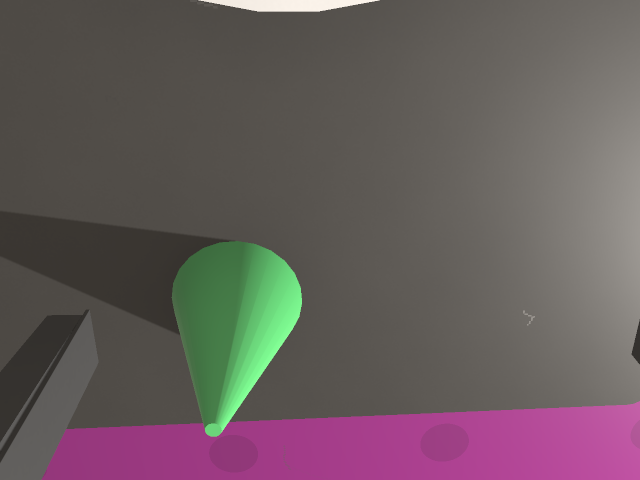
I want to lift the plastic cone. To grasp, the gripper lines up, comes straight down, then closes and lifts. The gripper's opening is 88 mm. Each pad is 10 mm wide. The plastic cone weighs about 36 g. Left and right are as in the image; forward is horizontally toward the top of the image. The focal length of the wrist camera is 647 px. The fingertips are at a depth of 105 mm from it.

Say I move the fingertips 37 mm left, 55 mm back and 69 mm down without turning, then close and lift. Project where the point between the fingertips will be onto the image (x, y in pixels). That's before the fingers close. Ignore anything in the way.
(216, 364)

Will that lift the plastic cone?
Yes

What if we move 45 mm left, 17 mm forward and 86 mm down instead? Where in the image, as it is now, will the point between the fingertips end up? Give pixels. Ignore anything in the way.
(173, 109)

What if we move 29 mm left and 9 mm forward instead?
(186, 283)
